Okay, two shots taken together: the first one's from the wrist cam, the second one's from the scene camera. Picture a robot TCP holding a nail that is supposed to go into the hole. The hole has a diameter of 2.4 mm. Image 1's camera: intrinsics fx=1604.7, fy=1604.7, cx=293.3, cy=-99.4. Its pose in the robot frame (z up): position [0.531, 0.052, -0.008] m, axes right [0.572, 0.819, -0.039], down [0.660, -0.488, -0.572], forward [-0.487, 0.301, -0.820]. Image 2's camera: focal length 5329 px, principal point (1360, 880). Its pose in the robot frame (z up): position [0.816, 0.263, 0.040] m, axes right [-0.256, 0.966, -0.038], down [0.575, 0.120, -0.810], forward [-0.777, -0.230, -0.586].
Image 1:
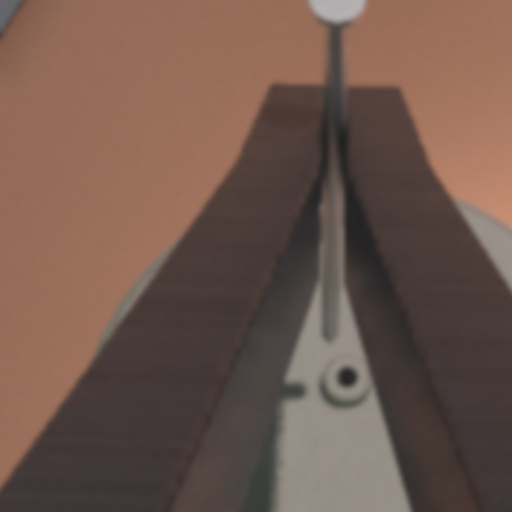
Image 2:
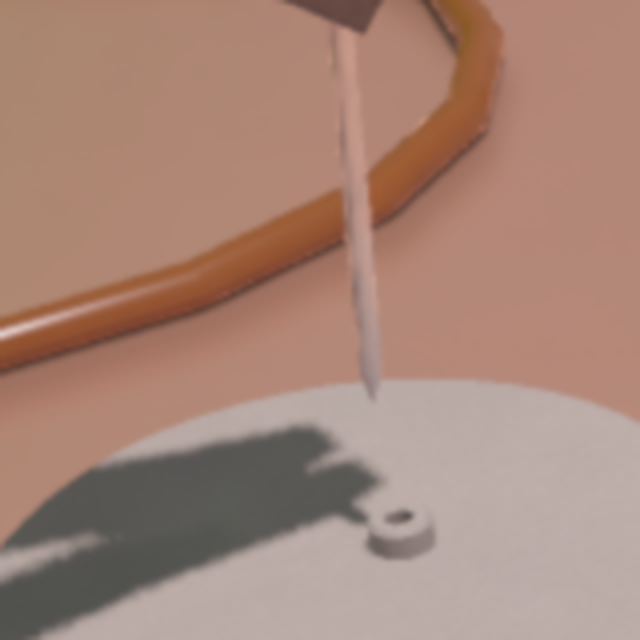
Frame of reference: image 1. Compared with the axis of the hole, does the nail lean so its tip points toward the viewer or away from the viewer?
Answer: Toward
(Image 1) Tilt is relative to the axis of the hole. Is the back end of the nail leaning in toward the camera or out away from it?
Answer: away
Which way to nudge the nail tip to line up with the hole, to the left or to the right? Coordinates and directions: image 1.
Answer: Right
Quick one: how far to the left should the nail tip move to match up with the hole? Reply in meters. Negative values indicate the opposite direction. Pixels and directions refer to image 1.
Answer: -0.0017
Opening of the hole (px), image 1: (346, 376)
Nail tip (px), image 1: (329, 343)
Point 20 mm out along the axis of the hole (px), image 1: (344, 312)
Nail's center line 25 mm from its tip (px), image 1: (332, 237)
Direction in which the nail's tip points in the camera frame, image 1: [0.01, 0.62, 0.78]
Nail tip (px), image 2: (373, 401)
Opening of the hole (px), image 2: (398, 516)
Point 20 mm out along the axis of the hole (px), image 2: (362, 301)
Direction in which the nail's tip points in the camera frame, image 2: [-0.03, 0.82, 0.57]
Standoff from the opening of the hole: 0.0099 m
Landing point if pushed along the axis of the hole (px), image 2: (391, 506)
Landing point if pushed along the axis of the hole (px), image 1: (331, 373)
